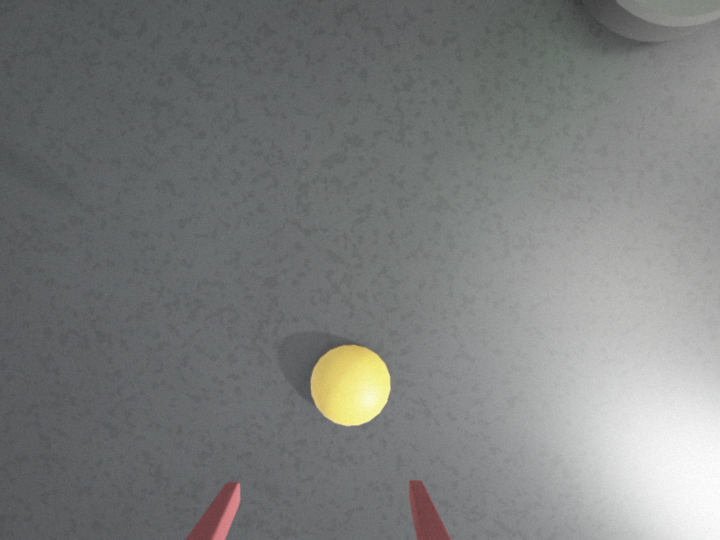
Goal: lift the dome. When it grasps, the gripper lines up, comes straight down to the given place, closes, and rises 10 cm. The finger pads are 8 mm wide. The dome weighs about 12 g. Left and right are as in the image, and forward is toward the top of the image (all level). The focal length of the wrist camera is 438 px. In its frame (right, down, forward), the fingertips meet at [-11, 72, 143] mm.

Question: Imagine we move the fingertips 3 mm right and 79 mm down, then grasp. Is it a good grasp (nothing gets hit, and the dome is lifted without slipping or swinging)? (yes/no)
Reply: no

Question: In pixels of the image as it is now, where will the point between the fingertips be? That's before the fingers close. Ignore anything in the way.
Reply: [340, 394]

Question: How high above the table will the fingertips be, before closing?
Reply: 14 mm

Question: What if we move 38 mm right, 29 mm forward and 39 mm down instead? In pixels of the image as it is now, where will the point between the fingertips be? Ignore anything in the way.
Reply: [423, 364]

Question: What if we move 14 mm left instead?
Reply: [281, 490]
